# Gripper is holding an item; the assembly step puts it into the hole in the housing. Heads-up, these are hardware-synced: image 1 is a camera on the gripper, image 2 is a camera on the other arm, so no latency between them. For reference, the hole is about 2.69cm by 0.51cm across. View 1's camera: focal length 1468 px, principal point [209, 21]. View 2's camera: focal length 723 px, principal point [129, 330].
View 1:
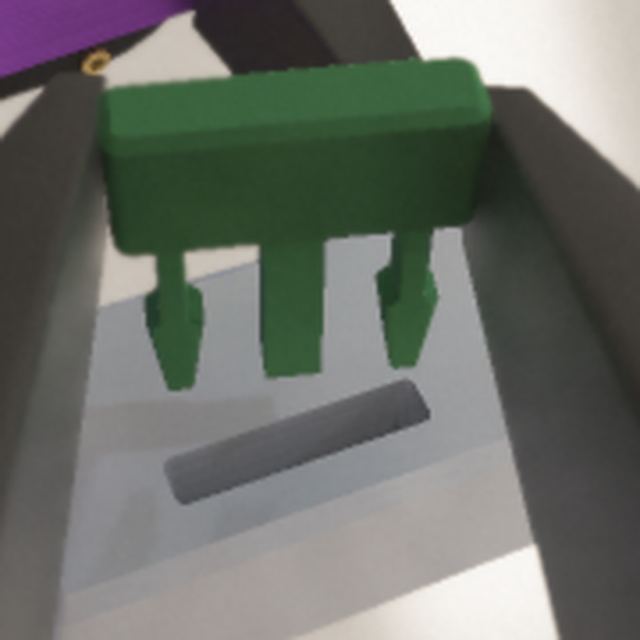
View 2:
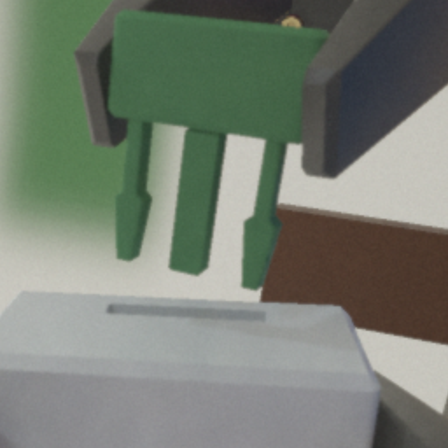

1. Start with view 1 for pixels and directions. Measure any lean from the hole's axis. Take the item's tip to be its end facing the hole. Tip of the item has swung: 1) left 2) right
2
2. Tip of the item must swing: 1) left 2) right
1
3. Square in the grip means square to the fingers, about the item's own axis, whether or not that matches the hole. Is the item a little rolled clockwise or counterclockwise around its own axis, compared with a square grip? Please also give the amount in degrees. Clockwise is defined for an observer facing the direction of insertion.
counterclockwise, 6 degrees
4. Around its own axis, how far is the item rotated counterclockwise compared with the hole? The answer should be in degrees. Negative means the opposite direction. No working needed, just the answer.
-17
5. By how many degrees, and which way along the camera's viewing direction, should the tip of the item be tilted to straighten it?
2° toward the camera
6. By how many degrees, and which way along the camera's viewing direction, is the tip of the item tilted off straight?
2° away from the camera
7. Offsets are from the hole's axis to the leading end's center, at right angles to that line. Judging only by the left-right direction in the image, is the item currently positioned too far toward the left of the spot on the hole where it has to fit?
Yes
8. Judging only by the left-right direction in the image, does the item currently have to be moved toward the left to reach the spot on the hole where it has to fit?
No
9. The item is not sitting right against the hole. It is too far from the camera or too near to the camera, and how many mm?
Too far from the camera, by 3 mm.
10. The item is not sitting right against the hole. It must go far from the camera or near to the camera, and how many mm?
Near to the camera, by 3 mm.
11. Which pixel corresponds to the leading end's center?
[290, 359]
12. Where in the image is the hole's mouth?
[299, 439]
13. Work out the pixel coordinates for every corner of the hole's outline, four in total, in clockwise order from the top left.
[159, 460], [410, 376], [434, 418], [179, 507]
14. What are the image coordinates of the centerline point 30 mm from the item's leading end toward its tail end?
[292, 151]
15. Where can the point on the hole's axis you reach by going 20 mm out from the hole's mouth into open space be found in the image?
[322, 318]
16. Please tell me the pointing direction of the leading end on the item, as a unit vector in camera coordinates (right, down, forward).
[0.03, 0.71, 0.70]
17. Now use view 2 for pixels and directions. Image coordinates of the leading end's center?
[188, 270]
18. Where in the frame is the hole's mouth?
[186, 312]
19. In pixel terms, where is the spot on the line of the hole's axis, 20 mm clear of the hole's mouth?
[191, 192]
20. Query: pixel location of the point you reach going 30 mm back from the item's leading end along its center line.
[214, 70]
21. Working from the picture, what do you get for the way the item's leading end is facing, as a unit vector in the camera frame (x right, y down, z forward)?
[-0.09, 0.91, 0.40]
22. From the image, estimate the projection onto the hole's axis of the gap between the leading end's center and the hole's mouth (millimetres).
8 mm
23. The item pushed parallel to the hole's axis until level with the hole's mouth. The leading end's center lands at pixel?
[186, 320]
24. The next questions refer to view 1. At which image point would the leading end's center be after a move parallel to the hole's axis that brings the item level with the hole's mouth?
[282, 407]
